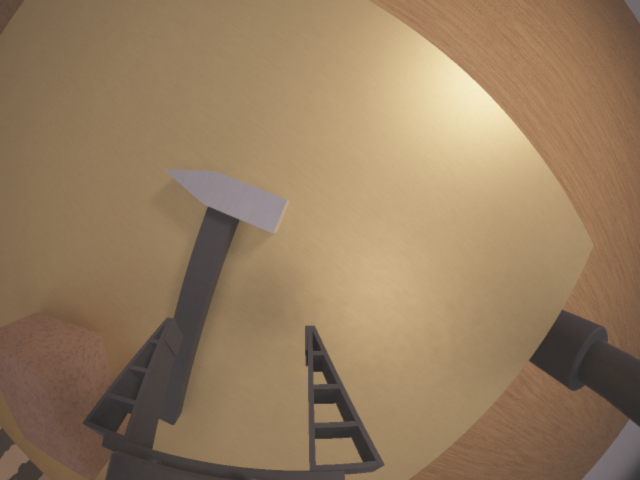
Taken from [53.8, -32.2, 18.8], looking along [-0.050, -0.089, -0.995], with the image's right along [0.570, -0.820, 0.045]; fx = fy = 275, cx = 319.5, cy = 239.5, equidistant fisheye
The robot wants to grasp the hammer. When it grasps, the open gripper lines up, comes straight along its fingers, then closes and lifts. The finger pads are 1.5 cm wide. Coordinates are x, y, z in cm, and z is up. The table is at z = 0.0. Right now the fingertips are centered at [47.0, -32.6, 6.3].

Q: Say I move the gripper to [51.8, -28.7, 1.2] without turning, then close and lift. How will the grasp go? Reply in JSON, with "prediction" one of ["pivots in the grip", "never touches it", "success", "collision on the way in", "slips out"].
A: {"prediction": "success"}

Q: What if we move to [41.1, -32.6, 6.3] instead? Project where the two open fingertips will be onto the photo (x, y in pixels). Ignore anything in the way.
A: [147, 391] and [248, 406]

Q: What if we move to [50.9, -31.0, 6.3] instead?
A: [186, 249] and [324, 251]

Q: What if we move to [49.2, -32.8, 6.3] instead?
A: [199, 297] and [334, 301]

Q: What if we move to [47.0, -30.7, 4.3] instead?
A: [168, 295] and [277, 301]
